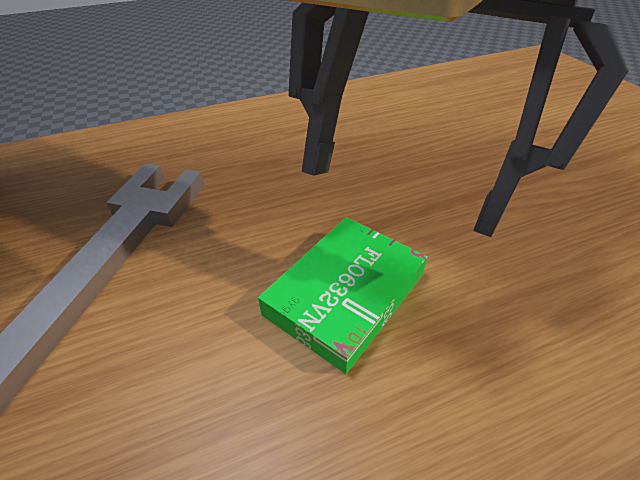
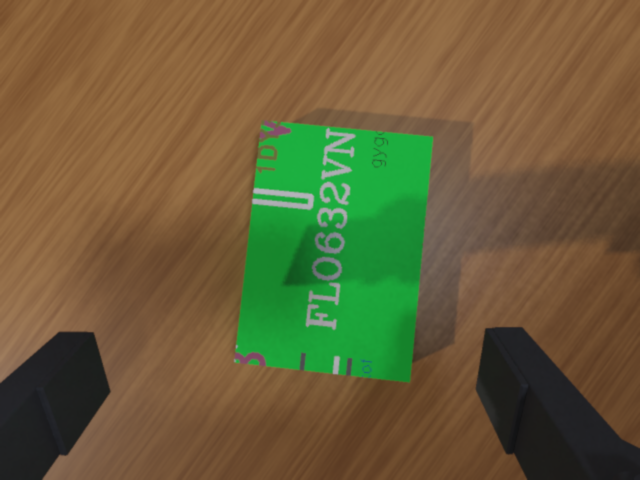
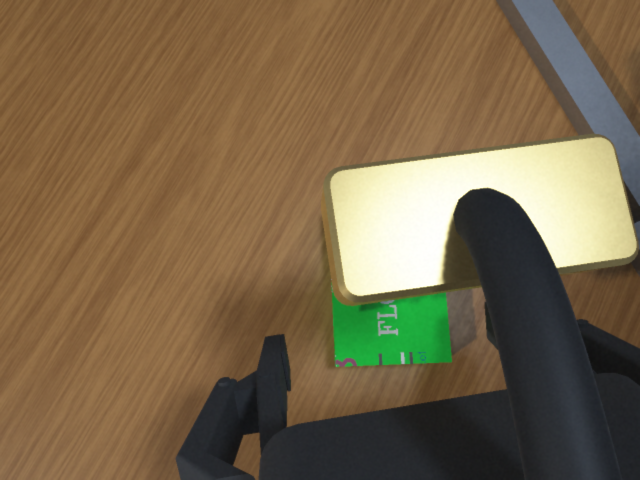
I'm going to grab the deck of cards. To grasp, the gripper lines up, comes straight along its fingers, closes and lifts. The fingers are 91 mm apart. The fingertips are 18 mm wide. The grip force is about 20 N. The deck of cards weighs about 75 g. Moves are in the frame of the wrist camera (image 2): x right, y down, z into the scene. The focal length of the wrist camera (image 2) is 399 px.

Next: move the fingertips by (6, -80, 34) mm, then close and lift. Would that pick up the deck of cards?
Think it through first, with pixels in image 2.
Open fingertips: (179, 88) and (456, 81)
Their height above the table: 31 mm
Way in: clear.
Between the pads: nothing. They close 23 mm to the side of it.
Answer: No

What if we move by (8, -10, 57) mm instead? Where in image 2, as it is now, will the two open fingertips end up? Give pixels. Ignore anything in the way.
(204, 290) and (441, 287)
